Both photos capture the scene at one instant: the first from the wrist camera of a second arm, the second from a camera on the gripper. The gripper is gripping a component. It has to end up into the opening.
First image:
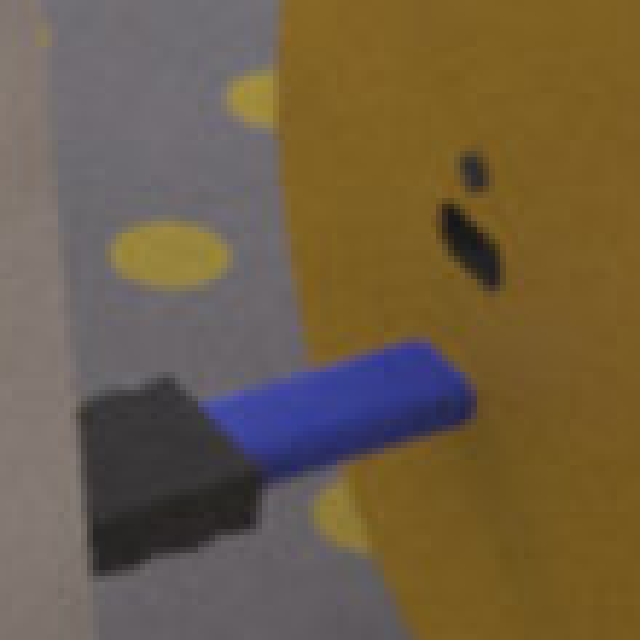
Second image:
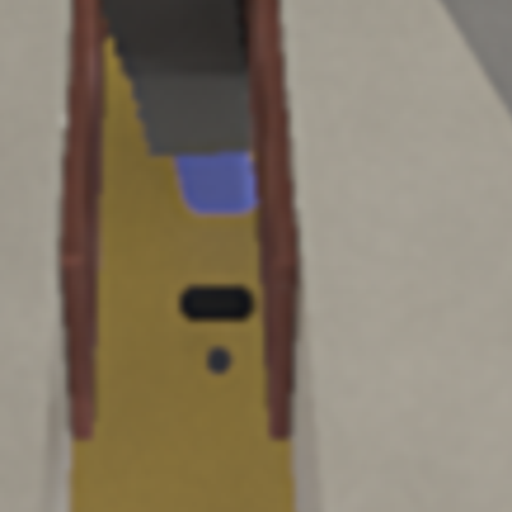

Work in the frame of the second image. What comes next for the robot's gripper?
Tilt the component's tail end 5° to the right and 3° further from the camera, pivoting on its tip. Roll it 2° anticlockwise, as seen from its tail end. Shift the component 8.0 mm nearer to the camera. Then push it straight in.
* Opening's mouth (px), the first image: x=470, y=246
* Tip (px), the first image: x=443, y=380
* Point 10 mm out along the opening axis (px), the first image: x=290, y=292
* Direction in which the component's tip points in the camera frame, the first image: [0.80, -0.18, 0.57]
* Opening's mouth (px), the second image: x=217, y=303
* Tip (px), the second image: x=220, y=197
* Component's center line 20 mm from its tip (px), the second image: x=197, y=97
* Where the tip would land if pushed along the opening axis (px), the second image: x=220, y=200
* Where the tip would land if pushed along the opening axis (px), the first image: x=453, y=378
